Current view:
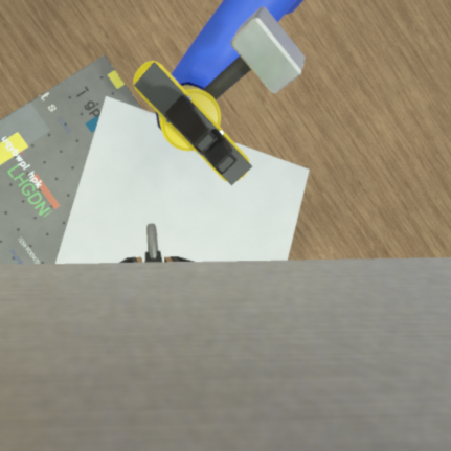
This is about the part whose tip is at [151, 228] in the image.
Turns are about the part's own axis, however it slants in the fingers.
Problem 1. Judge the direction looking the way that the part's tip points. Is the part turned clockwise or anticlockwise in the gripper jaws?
anticlockwise
